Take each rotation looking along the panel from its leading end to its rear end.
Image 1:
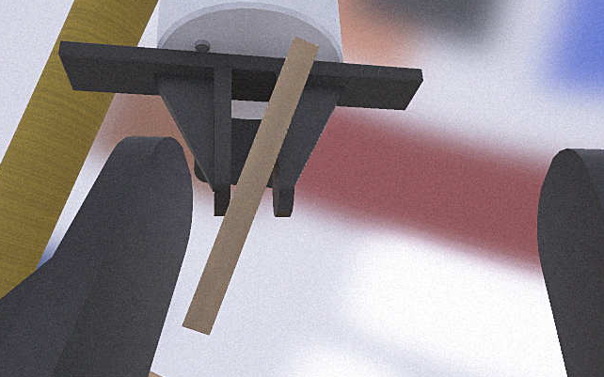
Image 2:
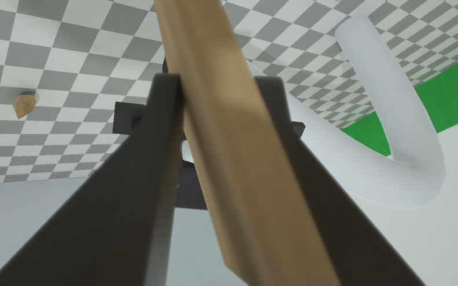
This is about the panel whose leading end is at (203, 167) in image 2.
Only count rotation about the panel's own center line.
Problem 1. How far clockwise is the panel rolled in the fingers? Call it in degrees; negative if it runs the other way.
19.8
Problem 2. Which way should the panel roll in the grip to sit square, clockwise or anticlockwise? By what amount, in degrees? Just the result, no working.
anticlockwise, 19.8°
